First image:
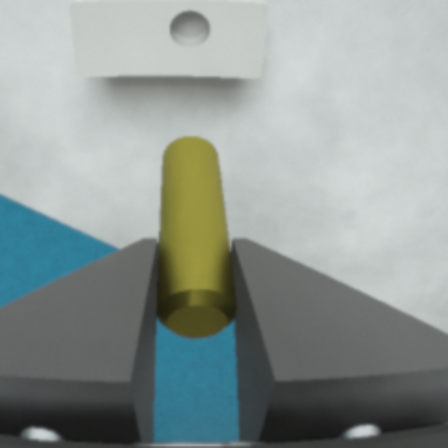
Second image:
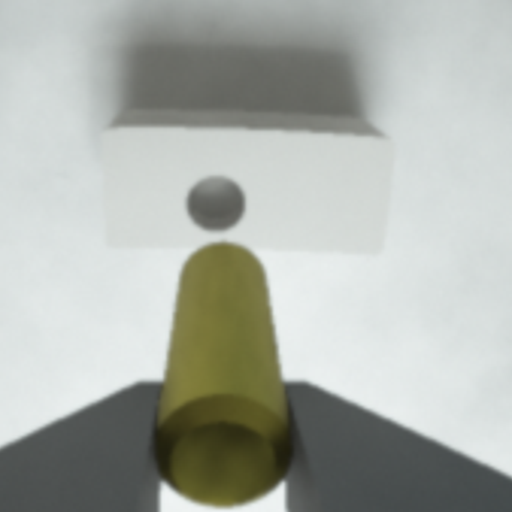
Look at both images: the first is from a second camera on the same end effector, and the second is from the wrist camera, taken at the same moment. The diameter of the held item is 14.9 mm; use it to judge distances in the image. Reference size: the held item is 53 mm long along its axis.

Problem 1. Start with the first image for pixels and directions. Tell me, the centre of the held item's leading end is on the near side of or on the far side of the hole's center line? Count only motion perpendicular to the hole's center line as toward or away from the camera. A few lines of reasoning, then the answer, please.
The first image: tip at (190, 155), hole at (189, 29)
The second image: tip at (223, 279), hole at (216, 204)
Let g be the gap along the axis, d the offset away from the first image's camera, and s the offset to the right in the first image
s ≈ -0.6 mm
In the first image it looks 33.4 mm out along the axis: 0.29 g + 0.96 d + 0.01 s = 33.4
In the second image it looks 12.8 mm out along the axis: 0.27 g - 0.96 d - 0.02 s = 12.8
Solving: g = 82.5 mm, d = 9.9 mm
=> far side
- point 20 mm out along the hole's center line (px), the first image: (190, 44)
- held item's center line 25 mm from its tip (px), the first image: (192, 218)
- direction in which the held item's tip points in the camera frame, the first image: [-0.02, -0.74, 0.67]
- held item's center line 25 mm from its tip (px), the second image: (223, 344)
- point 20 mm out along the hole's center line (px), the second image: (216, 224)
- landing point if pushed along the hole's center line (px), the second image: (217, 170)
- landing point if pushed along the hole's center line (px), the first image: (188, 50)
